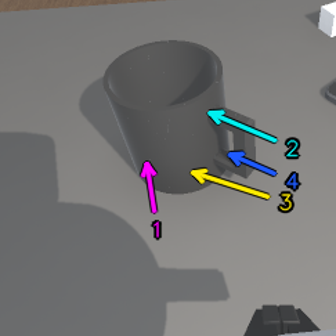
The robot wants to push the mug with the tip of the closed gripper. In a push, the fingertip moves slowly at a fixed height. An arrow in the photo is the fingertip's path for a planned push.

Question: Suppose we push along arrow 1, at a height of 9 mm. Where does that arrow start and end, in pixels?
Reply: From (154, 211) to (146, 163)

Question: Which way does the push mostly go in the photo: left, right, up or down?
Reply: up

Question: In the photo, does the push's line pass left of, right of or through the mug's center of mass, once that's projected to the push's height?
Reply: Left of it

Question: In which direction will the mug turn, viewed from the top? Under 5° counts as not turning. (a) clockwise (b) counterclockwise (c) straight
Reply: a
